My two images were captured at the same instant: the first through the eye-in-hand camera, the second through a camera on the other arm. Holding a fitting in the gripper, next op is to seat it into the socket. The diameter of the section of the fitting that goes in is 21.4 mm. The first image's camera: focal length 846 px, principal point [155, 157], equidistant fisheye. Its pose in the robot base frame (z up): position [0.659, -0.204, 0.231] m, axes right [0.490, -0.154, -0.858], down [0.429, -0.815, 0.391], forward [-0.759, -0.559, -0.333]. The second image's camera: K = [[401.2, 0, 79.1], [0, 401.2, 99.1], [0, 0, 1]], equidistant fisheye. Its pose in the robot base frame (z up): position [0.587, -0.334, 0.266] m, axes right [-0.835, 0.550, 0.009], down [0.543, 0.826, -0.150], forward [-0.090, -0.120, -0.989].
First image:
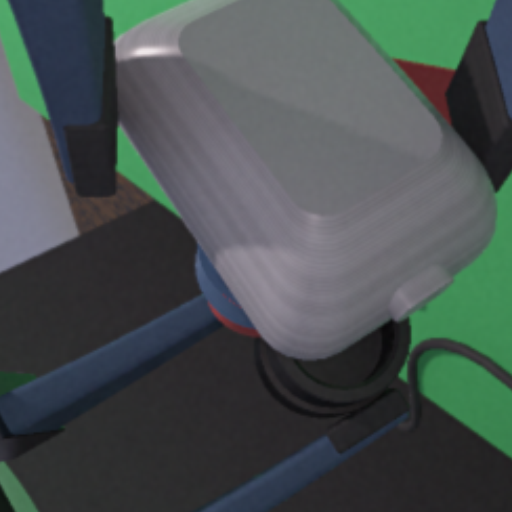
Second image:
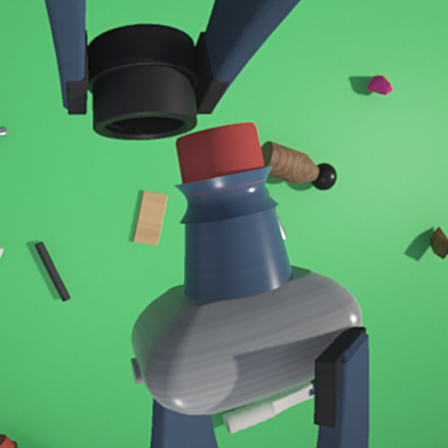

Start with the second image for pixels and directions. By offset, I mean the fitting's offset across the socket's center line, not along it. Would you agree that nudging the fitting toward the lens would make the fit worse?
Yes
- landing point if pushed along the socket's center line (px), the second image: [213, 117]
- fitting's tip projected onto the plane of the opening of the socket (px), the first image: [256, 292]
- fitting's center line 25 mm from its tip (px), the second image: [231, 228]
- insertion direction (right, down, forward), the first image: [0.01, 0.37, 0.93]
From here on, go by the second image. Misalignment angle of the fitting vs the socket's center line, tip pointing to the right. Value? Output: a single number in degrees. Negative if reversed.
-6.4
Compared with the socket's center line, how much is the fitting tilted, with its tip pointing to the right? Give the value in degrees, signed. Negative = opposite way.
-6.4
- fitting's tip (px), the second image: [215, 131]
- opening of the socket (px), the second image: [145, 128]
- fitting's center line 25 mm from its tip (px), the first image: [272, 233]
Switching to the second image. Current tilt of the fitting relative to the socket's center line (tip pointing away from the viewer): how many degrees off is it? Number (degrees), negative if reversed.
-6.6
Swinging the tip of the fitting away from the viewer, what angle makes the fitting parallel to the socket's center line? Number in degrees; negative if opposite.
6.6
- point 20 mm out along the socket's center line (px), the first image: [365, 312]
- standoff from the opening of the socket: 4 mm
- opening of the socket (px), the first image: [343, 331]
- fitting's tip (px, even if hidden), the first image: [258, 287]
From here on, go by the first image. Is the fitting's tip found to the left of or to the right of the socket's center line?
left
